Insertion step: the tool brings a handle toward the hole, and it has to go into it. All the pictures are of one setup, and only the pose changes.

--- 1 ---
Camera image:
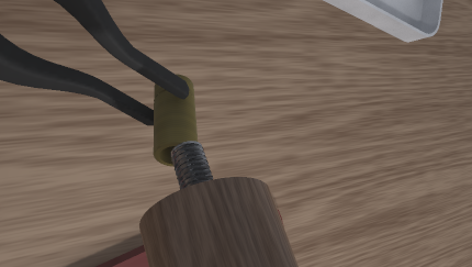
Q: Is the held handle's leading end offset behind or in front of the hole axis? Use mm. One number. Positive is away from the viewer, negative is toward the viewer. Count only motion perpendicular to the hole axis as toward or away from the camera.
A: -7
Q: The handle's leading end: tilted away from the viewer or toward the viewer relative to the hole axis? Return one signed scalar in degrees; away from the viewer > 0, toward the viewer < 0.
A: 0
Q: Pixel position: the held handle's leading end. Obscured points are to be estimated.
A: (186, 150)
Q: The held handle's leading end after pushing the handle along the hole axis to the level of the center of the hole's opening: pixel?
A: (185, 139)

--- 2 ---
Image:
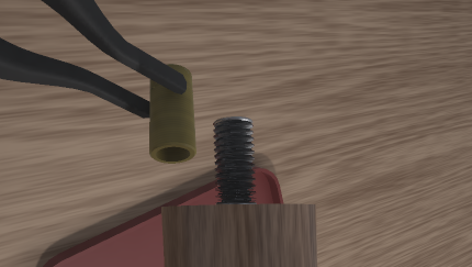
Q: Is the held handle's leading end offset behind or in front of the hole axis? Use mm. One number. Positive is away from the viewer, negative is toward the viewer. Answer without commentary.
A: -18
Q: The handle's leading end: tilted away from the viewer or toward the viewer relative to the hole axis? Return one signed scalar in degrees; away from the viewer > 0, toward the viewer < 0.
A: -16
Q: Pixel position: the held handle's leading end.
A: (232, 121)
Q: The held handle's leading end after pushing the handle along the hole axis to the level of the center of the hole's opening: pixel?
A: (231, 111)

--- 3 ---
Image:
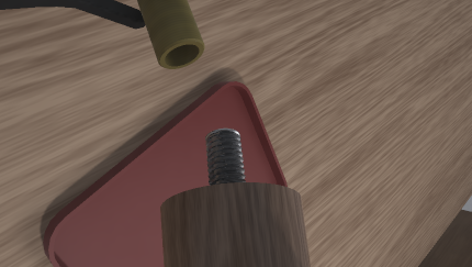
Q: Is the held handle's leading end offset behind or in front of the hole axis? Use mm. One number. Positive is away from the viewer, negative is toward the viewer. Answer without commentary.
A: 2
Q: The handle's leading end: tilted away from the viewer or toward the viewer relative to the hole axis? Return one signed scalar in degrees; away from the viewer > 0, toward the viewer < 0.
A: 13
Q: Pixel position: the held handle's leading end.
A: (222, 136)
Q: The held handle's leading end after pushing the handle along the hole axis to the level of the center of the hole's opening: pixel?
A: (193, 56)

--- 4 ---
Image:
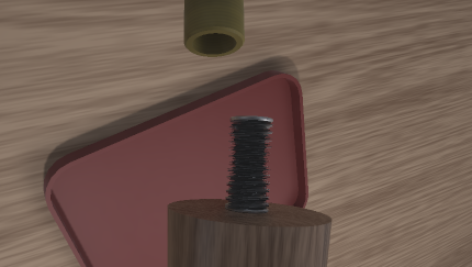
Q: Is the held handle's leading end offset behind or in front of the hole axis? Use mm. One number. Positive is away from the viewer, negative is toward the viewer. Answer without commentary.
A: -1
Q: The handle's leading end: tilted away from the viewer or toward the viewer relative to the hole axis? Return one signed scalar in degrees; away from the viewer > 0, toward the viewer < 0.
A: -10
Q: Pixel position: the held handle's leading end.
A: (251, 118)
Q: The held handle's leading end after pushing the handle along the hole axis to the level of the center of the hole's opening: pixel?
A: (249, 39)
